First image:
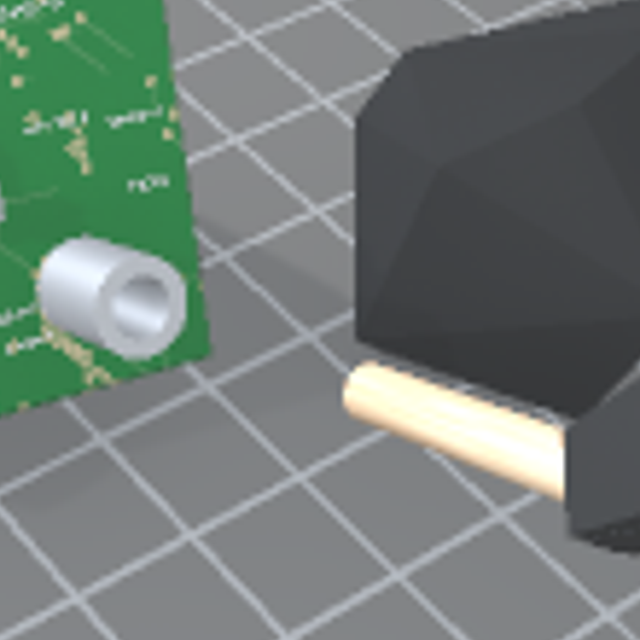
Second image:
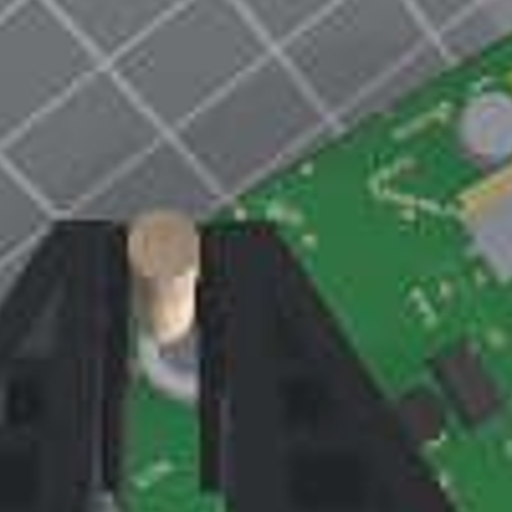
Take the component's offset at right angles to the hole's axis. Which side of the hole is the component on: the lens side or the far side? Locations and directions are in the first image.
the far side
